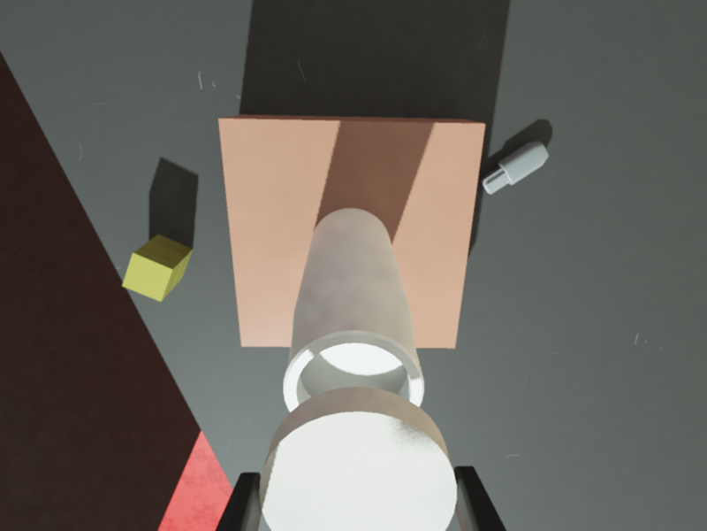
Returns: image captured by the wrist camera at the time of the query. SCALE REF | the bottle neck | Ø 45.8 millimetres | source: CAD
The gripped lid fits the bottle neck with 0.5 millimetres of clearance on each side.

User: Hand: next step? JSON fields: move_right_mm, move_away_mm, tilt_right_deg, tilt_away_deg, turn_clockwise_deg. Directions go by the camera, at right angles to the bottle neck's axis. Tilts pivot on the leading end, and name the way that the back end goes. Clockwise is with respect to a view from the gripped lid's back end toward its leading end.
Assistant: {"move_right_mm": -0.6, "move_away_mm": -9.0, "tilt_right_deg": 1, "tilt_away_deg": 7, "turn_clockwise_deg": 0}

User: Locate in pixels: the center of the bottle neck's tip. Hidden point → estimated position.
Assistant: (353, 392)

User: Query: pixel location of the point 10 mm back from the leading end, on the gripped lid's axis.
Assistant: (357, 493)

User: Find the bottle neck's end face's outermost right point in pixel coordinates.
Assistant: (421, 390)

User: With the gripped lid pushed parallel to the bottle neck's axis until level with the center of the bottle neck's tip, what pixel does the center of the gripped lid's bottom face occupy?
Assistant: (356, 414)

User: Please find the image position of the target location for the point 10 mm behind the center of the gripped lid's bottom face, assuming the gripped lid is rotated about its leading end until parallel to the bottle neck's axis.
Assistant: (358, 496)
